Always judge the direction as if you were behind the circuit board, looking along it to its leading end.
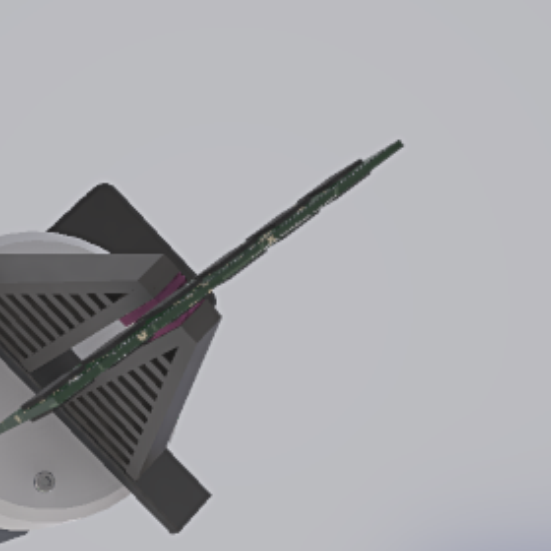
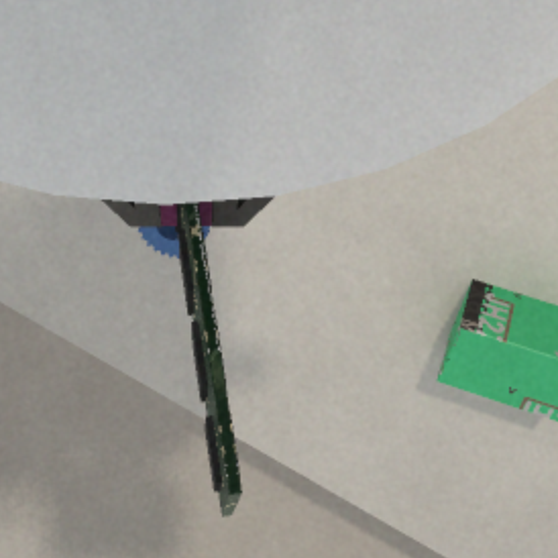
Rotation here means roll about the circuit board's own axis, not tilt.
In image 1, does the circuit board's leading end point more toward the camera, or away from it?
toward

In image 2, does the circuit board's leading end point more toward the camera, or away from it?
away

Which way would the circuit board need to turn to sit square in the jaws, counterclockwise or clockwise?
clockwise
